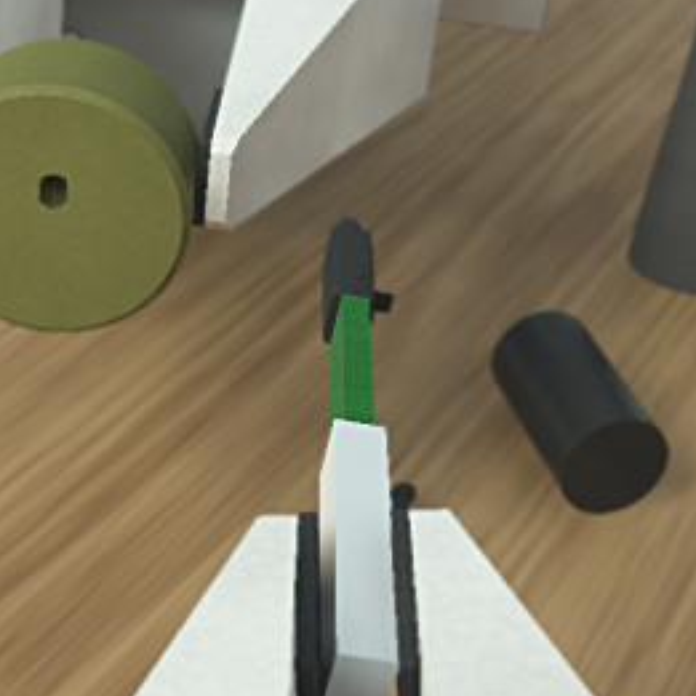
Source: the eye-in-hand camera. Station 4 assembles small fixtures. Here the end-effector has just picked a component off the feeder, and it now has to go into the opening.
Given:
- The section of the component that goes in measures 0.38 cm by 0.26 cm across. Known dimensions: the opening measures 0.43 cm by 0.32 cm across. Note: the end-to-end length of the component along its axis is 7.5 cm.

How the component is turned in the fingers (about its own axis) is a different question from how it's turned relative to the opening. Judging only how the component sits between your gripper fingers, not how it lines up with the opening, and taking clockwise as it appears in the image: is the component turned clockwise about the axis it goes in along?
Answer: Yes
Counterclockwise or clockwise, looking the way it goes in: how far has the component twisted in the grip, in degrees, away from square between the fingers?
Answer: clockwise, 14 degrees
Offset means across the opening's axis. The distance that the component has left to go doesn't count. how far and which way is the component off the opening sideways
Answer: 33 mm right
